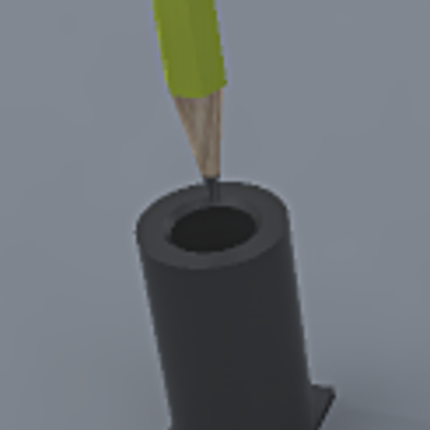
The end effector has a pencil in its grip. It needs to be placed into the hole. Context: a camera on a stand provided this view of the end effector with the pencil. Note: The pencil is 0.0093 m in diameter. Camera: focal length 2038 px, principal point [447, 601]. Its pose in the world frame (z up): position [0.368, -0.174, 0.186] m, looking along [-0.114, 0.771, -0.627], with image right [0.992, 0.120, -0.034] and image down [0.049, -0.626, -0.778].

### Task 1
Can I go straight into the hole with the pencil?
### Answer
Yes. It's lined up and straight, so slide it straight in.

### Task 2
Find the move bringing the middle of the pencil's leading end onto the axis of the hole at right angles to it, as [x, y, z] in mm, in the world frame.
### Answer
[-1.0, 0.2, 0.0]

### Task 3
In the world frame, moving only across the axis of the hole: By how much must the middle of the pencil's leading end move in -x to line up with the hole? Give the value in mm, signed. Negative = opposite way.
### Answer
+1.0

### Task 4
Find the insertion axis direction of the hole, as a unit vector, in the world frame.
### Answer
[0.01, 0.10, -1.00]

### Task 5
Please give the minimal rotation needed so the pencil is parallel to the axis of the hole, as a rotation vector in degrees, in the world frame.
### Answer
[0, 0, 0]
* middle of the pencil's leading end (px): [214, 200]
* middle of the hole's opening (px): [212, 223]
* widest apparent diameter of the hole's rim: 86 px
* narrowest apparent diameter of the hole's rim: 48 px
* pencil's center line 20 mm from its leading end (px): [195, 80]
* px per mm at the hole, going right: 6.7
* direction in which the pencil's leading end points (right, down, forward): [0.06, 0.71, 0.70]
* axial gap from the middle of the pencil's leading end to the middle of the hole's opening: 4.2 mm
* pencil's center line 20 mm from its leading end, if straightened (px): [195, 80]
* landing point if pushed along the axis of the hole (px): [218, 224]
